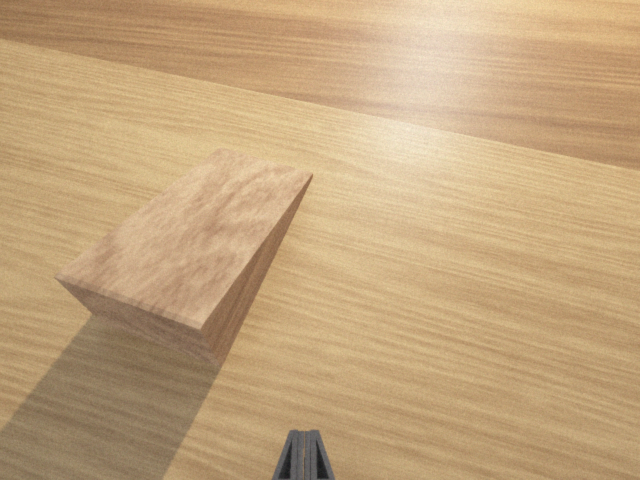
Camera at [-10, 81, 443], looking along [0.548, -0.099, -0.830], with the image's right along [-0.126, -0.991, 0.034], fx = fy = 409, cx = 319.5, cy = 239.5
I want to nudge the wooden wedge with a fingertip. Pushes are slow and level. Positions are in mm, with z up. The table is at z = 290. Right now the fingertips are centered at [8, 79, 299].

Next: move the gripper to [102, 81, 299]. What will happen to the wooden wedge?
It slides, and turns counterclockwise by about 5° (seen from above).

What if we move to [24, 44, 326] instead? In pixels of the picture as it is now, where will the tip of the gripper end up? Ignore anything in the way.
[418, 356]

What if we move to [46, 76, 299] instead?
[302, 332]
